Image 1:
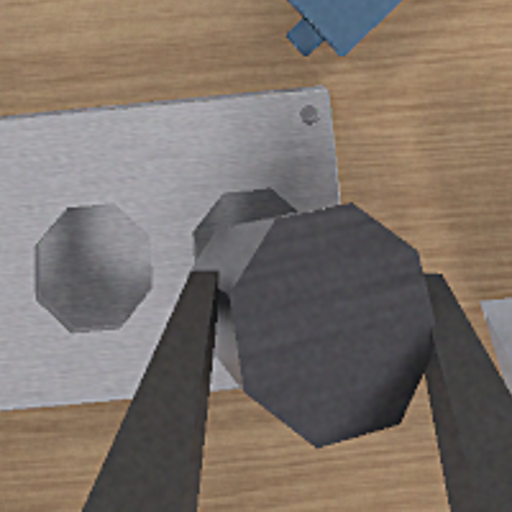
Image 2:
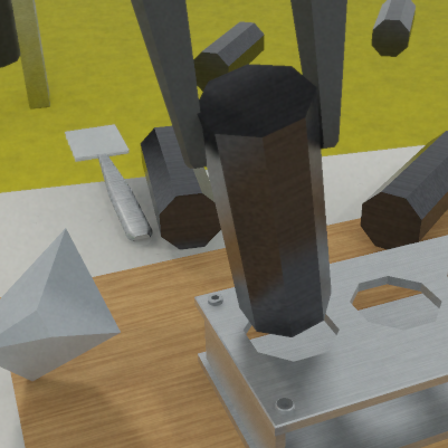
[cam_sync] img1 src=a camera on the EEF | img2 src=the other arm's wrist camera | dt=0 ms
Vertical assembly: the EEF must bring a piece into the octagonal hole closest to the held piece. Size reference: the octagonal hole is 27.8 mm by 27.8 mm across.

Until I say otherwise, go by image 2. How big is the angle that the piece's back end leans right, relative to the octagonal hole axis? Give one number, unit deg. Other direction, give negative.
-6.2
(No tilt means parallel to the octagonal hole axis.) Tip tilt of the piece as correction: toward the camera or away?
As correction, the tip should be tilted 16.2° toward the camera.
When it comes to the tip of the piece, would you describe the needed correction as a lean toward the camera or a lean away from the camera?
Toward
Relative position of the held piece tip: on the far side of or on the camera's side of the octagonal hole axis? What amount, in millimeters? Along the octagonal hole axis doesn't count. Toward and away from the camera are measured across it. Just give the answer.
far side, 5.2 mm
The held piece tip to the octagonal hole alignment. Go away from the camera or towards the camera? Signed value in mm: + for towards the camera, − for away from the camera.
5.2
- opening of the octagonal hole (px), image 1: [252, 252]
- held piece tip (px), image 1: [251, 287]
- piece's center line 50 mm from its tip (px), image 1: [295, 303]
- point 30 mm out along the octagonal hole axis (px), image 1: [243, 291]
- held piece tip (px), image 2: [285, 299]
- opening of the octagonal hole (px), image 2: [291, 329]
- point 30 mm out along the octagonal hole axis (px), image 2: [294, 248]
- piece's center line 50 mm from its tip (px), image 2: [267, 182]
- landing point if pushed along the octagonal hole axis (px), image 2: [284, 319]
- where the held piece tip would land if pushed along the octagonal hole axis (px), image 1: [253, 278]
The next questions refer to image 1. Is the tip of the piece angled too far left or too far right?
Too far left
